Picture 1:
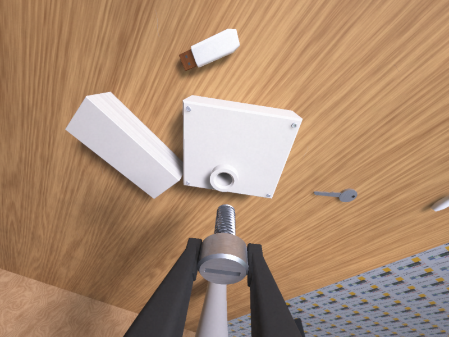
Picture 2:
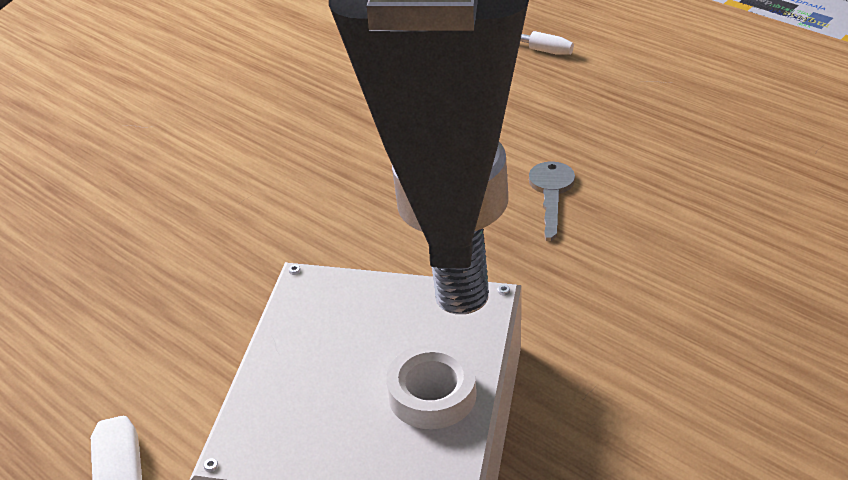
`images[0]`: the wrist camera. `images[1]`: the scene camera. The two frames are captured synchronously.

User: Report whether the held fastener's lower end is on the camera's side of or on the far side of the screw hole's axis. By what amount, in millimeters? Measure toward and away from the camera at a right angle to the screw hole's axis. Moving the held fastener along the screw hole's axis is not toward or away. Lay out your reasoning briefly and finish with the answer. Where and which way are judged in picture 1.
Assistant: Picture 1: tip at (226, 210), screw hole at (223, 180)
Picture 2: tip at (462, 297), screw hole at (430, 376)
Let g be the gap along the axis, d the offset away from picture 1's camera, and s the offset to the right in picture 1
s ≈ 5.2 mm
In picture 1 it looks 25.2 mm out along the axis: 0.58 g + 0.81 d - 0.02 s = 25.2
In picture 2 it looks 22.1 mm out along the axis: 0.67 g - 0.15 d + 0.73 s = 22.1
Solving: g = 29.6 mm, d = 10.1 mm
So: 10.1 mm to the far side
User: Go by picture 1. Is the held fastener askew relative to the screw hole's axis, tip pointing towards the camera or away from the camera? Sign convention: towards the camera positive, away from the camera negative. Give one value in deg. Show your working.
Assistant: If it were straight, the held fastener would be seen about 46° from end-on
It's seen about 43° from end-on
Its back end leans 46 - 43 = 3° towards the camera, so its tip points away from the camera
So: -3
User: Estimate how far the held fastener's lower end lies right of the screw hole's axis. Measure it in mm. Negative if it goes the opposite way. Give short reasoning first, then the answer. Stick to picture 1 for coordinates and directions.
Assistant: Tip at (226, 210), screw hole at (223, 180)
Gap along the axis ≈ 29.5 mm
Pushed straight in, it lands at (228, 189)
Its miss has a component of 5.3 px right
Scale that way ≈ 1.01 px/mm
Offset = 5.3 / 1.01 = 5.2 mm
So: 5.2
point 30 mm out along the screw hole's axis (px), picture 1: (220, 201)
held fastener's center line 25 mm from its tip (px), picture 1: (224, 235)
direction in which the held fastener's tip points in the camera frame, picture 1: [0.05, -0.50, 0.87]
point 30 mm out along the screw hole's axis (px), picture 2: (425, 306)
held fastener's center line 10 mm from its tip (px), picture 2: (459, 272)
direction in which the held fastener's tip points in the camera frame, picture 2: [0.10, 0.78, 0.62]
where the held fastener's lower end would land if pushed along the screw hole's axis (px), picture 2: (465, 366)
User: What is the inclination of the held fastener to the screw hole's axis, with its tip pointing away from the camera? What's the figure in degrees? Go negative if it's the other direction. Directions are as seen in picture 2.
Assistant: -2
